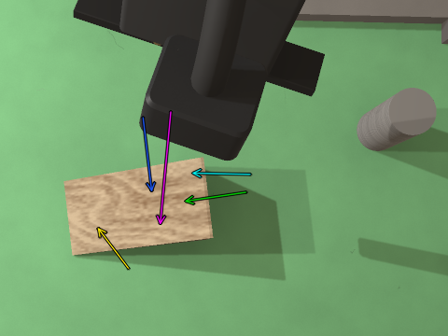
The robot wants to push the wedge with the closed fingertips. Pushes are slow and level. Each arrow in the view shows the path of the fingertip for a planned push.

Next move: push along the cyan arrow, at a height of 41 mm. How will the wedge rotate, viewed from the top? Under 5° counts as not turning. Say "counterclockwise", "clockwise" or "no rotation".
counterclockwise
